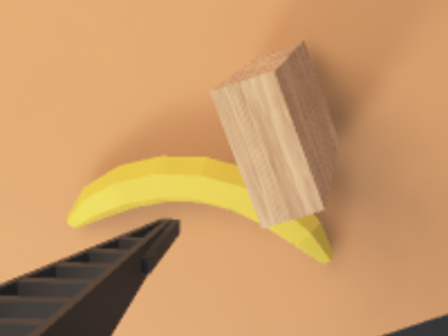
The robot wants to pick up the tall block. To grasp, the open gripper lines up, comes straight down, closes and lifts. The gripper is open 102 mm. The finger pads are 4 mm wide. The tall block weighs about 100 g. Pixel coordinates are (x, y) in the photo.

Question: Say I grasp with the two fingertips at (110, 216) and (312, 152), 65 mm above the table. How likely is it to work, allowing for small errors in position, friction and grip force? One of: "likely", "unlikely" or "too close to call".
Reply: unlikely
